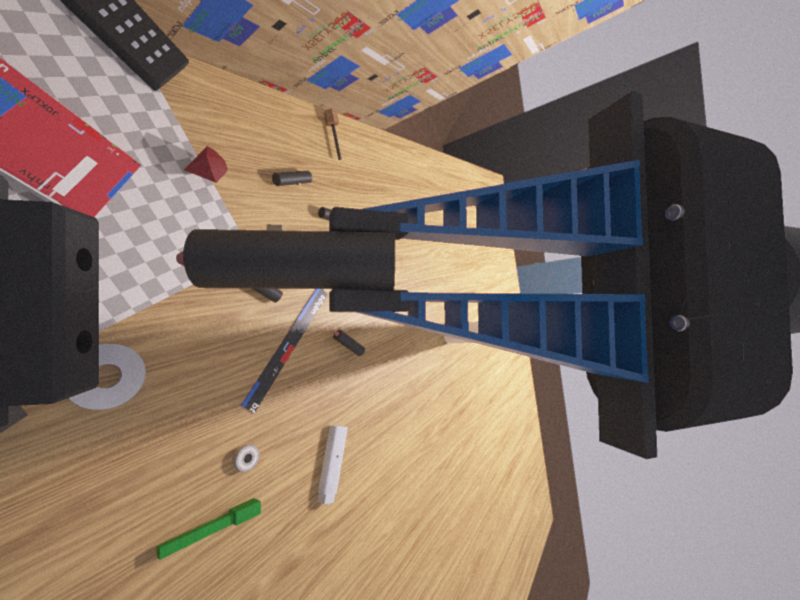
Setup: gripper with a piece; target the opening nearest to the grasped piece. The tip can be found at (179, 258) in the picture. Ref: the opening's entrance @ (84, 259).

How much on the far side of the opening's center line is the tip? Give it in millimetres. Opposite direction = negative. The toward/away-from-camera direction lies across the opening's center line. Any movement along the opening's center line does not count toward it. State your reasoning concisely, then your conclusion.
Tip at (179, 258), opening at (84, 259)
Gap along the axis ≈ 23.2 mm
Pushed straight in, it lands at (68, 255)
Its miss has a component of 15.9 px to the near side
Scale that way ≈ 2.97 px/mm
Offset = 15.9 / 2.97 = 5.4 mm
So: -5.4
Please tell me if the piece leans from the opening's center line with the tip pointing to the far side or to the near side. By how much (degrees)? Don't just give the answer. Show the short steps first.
Tip at (179, 258)
50 mm back along its center line: (381, 261)
If it were straight, that would be at (380, 263)
The difference has a component of 3.7 px to the near side
At about 0.51 px/mm, that's 3.7 / 0.51 = 7.3 mm
Its back end leans asin(7.3 / 50) = 8° that way, so its tip points to the far side
So: 8° to the far side
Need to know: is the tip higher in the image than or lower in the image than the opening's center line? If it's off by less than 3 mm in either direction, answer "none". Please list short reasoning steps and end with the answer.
Tip at (179, 258), opening at (84, 259)
Gap along the axis ≈ 23.2 mm
Pushed straight in, it lands at (68, 255)
Its miss has a component of 3.4 px toward the top of the picture
Scale that way ≈ 4.19 px/mm
Offset = 3.4 / 4.19 = 0.8 mm
So: none
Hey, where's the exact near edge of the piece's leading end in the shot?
(175, 258)
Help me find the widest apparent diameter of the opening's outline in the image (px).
24
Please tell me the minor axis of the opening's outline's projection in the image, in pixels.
16
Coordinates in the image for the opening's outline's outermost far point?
(92, 259)
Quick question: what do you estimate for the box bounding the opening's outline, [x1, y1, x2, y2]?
[76, 247, 92, 271]
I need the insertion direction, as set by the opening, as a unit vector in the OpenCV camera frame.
[-0.98, 0.00, -0.20]
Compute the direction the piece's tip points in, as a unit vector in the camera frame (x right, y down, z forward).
[-1.00, -0.01, -0.06]
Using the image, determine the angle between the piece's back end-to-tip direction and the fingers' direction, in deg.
16
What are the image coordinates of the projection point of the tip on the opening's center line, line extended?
(187, 261)
